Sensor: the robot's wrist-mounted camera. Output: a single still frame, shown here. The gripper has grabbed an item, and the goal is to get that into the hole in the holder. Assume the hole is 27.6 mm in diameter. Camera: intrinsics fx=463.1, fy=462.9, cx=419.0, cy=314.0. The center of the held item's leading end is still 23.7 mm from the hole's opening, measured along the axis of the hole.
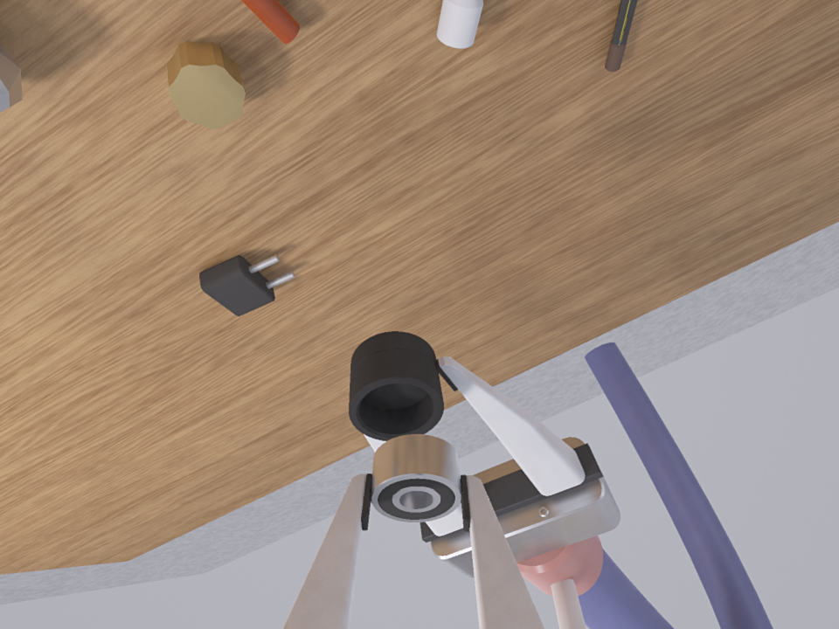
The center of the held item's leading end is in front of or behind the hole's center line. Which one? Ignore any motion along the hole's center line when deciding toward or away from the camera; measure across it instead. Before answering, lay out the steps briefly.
Leading end at (415, 460), hole at (396, 412)
Gap along the axis ≈ 23.7 mm
Pushed straight in, it lands at (410, 404)
Its miss has a component of 6.2 px toward the viewer
Scale that way ≈ 1.86 px/mm
Offset = 6.2 / 1.86 = 3.3 mm
Answer: In front

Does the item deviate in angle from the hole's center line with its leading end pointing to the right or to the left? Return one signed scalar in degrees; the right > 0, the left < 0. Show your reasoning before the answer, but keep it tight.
Leading end at (415, 460)
10 mm back along its center line: (416, 489)
If it were straight, that would be at (418, 488)
The difference has a component of 2.1 px to the left
At about 3.3 px/mm, that's 2.1 / 3.3 = 0.6 mm
Its back end leans asin(0.6 / 10) = 3° that way, so its leading end points to the right
Answer: 3

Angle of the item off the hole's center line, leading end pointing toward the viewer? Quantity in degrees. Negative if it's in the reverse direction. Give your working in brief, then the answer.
If it were straight, the item would be seen about 55° from end-on
It's seen about 56° from end-on
Its back end leans 56 - 55 = 1° away from the viewer, so its leading end points toward the viewer
Answer: 1

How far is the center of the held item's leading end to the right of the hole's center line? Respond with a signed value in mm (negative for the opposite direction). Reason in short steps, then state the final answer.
Leading end at (415, 460), hole at (396, 412)
Gap along the axis ≈ 23.7 mm
Pushed straight in, it lands at (410, 404)
Its miss has a component of 14.1 px to the right
Scale that way ≈ 2.76 px/mm
Offset = 14.1 / 2.76 = 5.1 mm
Answer: 5.1

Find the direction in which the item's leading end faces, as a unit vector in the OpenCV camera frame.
[-0.02, -0.62, 0.78]

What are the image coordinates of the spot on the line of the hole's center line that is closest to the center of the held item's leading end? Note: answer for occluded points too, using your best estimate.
(400, 468)

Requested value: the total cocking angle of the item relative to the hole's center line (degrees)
4
